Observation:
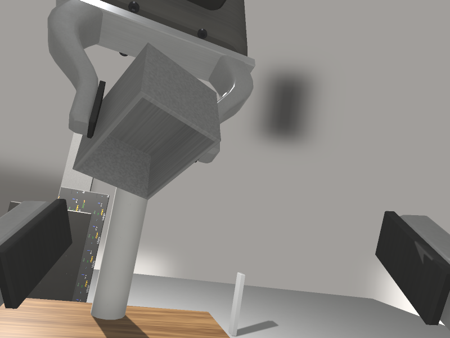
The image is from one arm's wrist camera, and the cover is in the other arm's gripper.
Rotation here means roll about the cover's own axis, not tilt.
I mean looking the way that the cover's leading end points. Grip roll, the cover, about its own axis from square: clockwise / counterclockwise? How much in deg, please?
counterclockwise, 20 degrees
